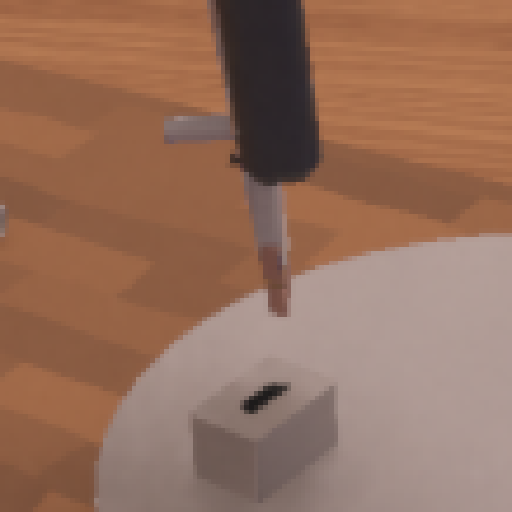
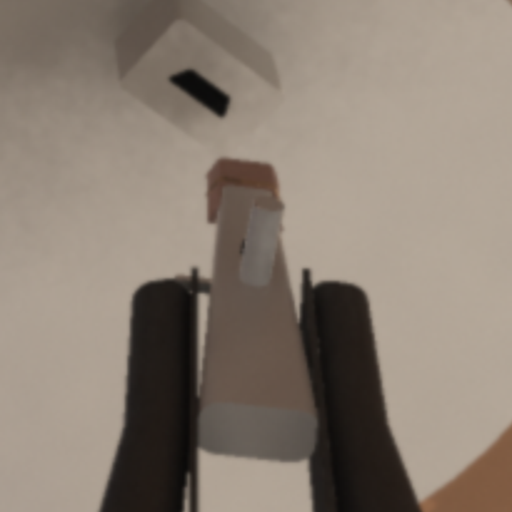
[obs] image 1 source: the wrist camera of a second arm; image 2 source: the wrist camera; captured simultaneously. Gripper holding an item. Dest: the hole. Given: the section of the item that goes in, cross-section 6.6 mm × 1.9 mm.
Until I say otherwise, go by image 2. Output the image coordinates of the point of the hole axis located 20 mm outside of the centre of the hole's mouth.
[228, 214]
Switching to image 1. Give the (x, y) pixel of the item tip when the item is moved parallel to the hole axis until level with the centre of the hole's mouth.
[284, 381]
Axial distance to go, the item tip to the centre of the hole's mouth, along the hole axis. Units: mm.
10 mm
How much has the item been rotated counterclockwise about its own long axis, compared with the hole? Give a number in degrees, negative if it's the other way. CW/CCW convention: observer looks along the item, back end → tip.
33
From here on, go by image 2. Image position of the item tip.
[244, 169]
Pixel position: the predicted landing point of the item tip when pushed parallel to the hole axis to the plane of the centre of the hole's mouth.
[230, 111]
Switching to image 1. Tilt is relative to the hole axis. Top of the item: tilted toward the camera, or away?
Toward
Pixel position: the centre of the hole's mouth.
[263, 397]
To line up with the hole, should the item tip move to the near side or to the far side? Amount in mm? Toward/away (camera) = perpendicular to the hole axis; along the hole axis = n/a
3 mm to the near side
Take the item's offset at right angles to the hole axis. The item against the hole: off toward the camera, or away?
away
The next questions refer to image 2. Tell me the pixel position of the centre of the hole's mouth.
[203, 91]
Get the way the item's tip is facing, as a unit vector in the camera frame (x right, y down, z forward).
[-0.01, -0.59, 0.81]
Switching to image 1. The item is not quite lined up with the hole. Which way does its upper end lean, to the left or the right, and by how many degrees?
To the left, 5°
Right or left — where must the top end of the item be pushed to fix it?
It must be pushed to the right.
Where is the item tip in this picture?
[280, 299]
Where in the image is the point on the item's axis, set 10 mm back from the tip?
[268, 218]
